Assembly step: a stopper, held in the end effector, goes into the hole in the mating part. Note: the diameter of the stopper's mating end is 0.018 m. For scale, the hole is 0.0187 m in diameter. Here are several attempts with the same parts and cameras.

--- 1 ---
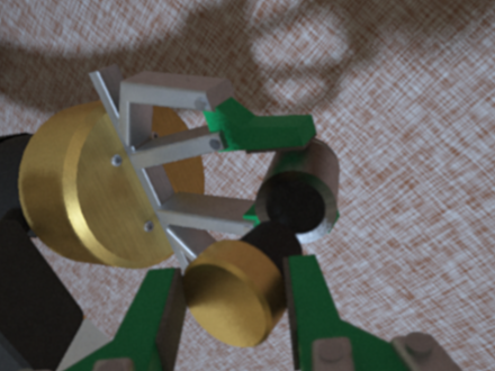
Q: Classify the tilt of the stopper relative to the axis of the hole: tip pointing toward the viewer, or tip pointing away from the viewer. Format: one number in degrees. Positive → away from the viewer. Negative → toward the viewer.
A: -5.2

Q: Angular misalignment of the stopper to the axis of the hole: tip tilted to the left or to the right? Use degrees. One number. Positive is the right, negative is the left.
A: +17.9
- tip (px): (276, 246)
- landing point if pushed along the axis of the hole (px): (283, 222)
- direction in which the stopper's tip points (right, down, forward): [0.47, -0.38, 0.80]

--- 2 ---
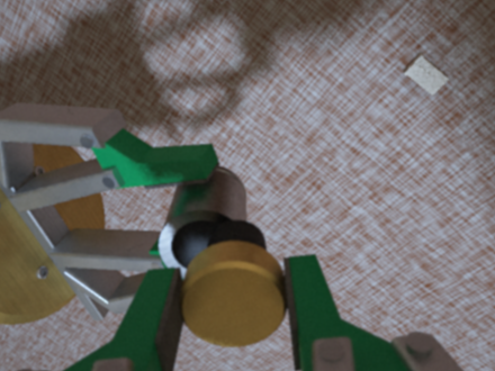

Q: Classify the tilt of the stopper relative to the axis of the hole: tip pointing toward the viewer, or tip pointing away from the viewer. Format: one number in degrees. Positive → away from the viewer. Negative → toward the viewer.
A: +1.7

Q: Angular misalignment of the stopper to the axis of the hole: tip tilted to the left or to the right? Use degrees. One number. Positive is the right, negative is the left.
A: +1.2
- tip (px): (237, 244)
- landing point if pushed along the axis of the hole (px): (237, 241)
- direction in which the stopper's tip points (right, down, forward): [-0.05, -0.39, 0.92]

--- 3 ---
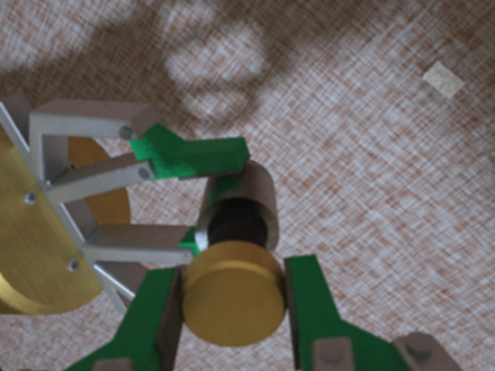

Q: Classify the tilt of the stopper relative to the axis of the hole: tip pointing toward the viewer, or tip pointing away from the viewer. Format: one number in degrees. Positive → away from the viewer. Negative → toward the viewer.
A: +0.2

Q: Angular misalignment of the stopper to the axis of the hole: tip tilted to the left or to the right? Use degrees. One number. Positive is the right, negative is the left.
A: 0.0
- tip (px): (237, 244)
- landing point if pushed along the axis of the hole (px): (238, 234)
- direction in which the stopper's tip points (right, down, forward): [-0.05, -0.39, 0.92]
